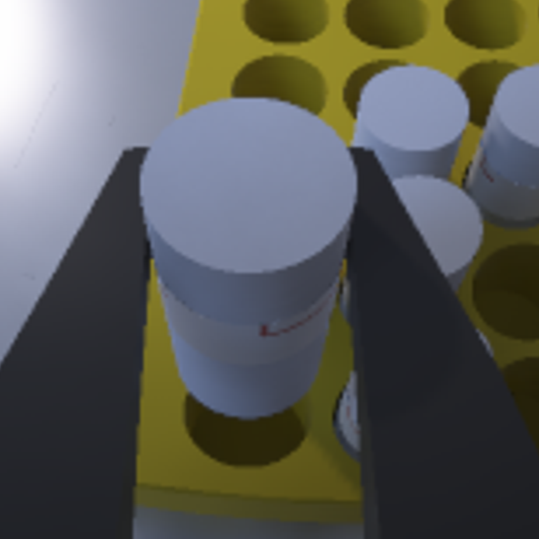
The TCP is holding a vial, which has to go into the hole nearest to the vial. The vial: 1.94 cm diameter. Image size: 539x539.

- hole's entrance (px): (248, 411)
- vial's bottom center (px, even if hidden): (248, 357)
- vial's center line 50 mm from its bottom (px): (248, 181)
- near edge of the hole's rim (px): (248, 467)
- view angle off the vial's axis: 19 degrees
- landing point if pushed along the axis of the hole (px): (248, 407)
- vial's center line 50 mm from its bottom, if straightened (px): (248, 181)
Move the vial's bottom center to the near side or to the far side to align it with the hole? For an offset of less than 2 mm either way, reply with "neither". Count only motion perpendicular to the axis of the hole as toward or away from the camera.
neither
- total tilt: 0 degrees
